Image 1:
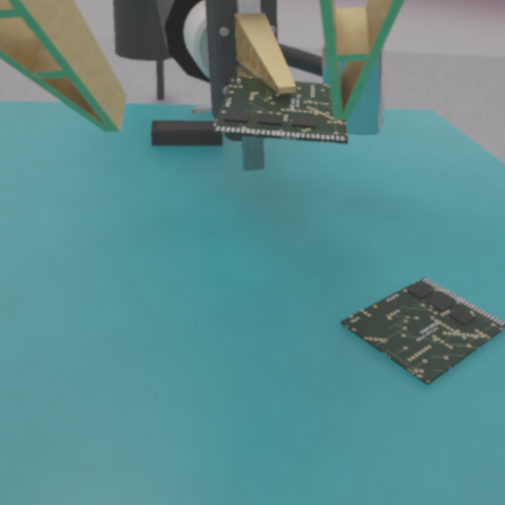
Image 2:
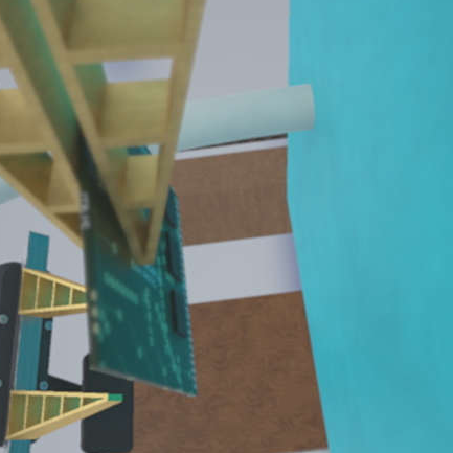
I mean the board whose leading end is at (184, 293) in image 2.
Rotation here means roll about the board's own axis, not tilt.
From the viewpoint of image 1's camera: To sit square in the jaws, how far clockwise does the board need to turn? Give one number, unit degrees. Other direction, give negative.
-4
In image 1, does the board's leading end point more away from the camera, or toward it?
Toward
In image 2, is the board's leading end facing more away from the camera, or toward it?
Away
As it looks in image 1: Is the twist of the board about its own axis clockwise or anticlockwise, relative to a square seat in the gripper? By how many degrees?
4 degrees clockwise
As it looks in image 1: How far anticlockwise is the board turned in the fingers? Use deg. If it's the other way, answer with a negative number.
-4
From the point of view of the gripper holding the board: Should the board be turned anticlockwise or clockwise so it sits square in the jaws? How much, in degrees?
4 degrees clockwise
